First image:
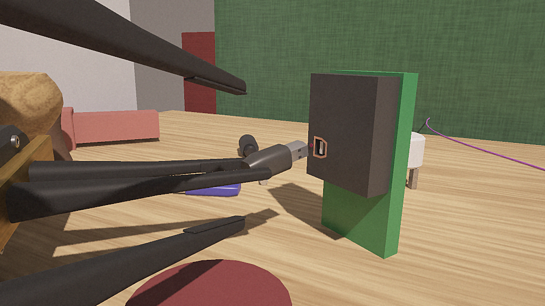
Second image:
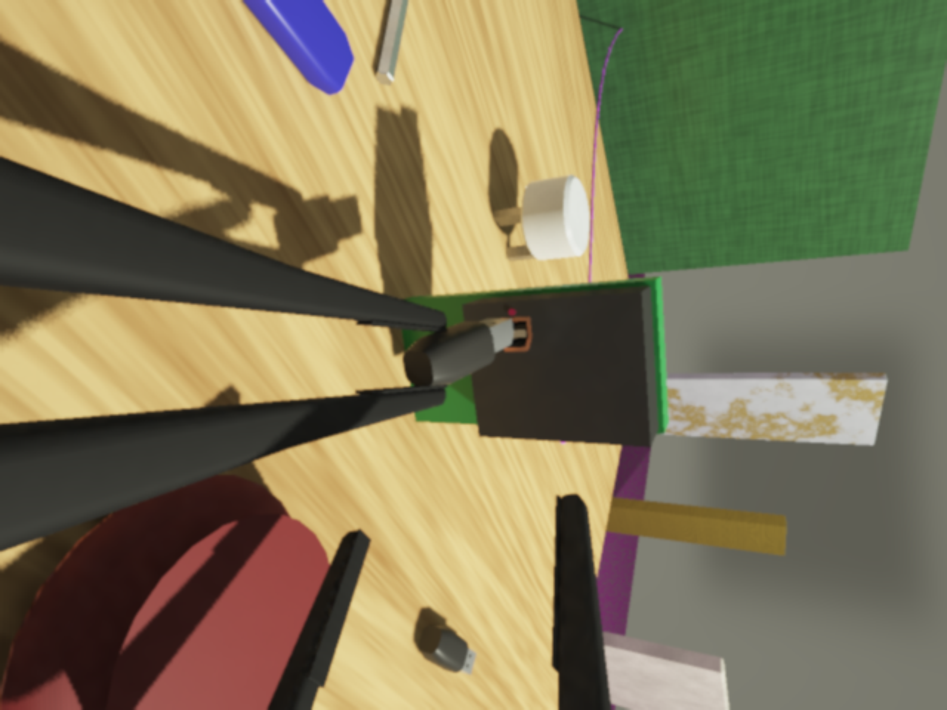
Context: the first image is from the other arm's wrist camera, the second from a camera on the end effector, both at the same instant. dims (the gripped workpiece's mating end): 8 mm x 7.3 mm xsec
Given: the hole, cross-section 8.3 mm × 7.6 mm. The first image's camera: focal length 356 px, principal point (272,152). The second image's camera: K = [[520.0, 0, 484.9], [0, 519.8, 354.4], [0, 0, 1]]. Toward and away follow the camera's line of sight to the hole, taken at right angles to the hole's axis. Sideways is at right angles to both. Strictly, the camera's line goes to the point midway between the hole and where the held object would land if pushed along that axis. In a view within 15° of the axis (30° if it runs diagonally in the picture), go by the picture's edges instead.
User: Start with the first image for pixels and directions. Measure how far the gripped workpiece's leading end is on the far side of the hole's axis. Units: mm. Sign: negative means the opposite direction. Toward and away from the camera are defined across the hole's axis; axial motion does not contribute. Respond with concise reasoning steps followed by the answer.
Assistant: The first image: tip at (303,148), hole at (320,147)
The second image: tip at (501,331), hole at (514,334)
Let g be the gap along the axis, d the offset away from the first image's camera, and s the offset downward in the first image
s ≈ -0.8 mm
In the first image it looks 8.2 mm out along the axis: 0.76 g + 0.65 d = 8.2
In the second image it looks -2.4 mm across the axis (down is positive): -1.0 d - 0.08 s = -2.4
Solving: g = 8.7 mm, d = 2.5 mm
=> 2.5
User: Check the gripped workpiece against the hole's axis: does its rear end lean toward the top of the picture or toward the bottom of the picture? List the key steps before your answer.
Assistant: Tip at (303,148)
20 mm back along its center line: (271,161)
If it were straight, that would be at (269,153)
The difference has a component of 7.7 px toward the bottom of the picture
At about 2.14 px/mm, that's 7.7 / 2.14 = 3.6 mm
Its rear end leans asin(3.6 / 20) = 10° that way, so its tip points toward the top of the picture
=> down
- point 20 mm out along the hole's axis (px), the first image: (288,152)
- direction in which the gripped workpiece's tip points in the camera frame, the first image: [0.79, -0.30, 0.54]
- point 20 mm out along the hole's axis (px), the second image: (484,349)
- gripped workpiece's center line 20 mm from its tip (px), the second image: (456,351)
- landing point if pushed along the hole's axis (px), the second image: (513,325)
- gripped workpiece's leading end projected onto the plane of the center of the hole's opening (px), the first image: (316,146)
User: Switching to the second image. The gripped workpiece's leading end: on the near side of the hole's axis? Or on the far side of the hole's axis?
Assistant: near side
